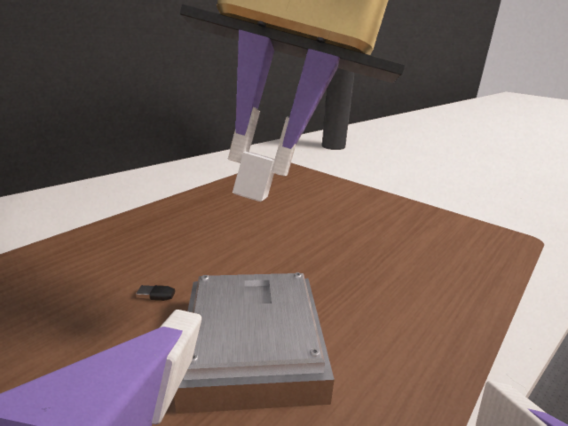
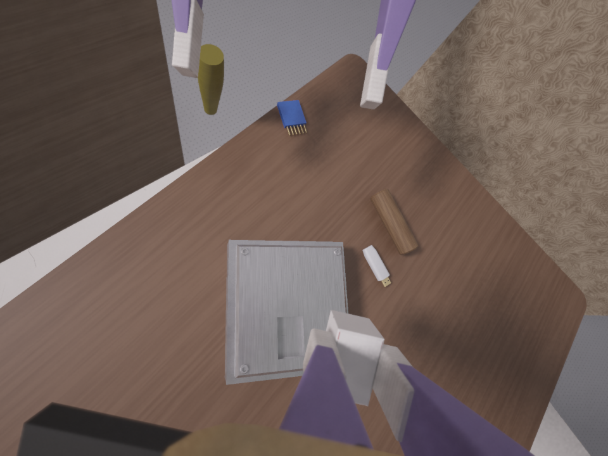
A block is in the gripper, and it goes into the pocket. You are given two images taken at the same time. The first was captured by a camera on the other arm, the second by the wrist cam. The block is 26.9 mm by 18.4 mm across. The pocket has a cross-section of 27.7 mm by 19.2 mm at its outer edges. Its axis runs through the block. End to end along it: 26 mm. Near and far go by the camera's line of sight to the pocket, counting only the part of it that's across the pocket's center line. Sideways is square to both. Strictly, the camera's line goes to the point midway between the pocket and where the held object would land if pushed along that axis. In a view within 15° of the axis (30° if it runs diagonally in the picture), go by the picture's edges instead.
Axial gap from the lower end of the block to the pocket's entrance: 80 mm
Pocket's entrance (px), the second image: (290, 337)

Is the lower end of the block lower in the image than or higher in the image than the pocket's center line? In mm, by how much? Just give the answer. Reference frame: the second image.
Higher, 6 mm

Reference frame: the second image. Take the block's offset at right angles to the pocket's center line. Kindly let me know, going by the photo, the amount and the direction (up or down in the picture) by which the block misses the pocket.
Up, 6 mm
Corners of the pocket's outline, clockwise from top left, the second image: (277, 317), (303, 315), (304, 356), (277, 359)
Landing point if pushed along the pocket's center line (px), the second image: (297, 329)
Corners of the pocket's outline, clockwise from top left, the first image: (244, 280), (269, 279), (271, 303), (244, 304)
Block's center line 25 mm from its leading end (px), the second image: (353, 367)

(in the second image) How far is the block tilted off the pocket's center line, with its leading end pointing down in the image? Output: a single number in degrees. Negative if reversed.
-19.7

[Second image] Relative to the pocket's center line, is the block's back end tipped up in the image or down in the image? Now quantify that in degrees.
Down, 19.7°
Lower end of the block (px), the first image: (250, 195)
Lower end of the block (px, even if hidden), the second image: (343, 341)

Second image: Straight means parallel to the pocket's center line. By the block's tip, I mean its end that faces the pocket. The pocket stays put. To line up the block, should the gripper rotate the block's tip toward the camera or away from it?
Rotate the tip 10.0° toward the camera.

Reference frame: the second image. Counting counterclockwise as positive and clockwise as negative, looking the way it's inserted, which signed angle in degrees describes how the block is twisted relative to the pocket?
-13.3°
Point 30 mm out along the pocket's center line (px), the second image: (303, 341)
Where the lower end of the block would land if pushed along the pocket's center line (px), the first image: (250, 296)
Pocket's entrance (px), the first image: (257, 291)
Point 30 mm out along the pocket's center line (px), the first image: (257, 257)

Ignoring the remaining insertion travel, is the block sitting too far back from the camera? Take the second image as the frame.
Yes.

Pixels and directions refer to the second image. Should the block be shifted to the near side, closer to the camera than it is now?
Yes
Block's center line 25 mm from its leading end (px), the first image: (261, 157)

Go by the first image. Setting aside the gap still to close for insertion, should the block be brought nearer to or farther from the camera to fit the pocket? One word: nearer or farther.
farther

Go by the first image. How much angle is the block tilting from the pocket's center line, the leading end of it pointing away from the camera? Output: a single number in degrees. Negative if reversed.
-16.1

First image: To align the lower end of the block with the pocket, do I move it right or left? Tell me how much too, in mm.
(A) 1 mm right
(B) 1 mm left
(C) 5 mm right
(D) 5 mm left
C
